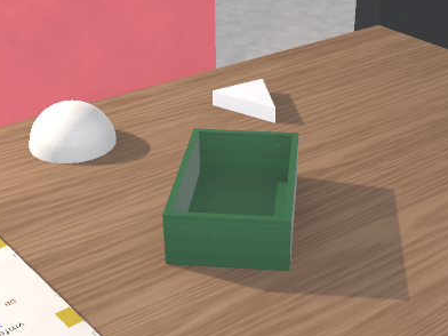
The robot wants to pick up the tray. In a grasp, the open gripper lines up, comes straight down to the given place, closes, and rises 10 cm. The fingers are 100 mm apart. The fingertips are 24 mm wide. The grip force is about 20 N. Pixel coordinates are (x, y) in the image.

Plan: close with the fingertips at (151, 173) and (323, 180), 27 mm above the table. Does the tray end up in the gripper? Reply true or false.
true
